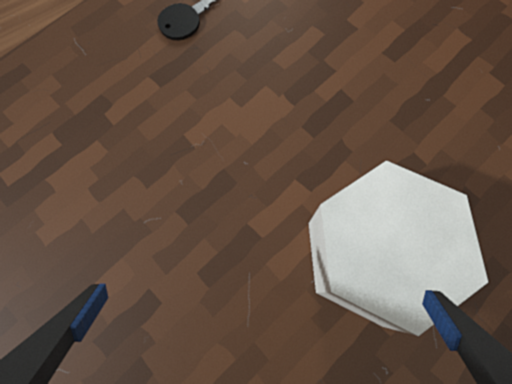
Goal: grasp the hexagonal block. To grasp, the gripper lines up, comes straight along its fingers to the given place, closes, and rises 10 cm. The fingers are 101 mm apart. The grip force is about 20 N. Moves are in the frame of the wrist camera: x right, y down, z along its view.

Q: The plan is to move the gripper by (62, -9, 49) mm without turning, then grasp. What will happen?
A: It's held firmly, and lifts cleanly.

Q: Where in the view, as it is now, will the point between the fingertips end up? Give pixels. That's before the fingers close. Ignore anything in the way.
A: (394, 241)

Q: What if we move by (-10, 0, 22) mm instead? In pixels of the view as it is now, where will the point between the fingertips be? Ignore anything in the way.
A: (236, 276)
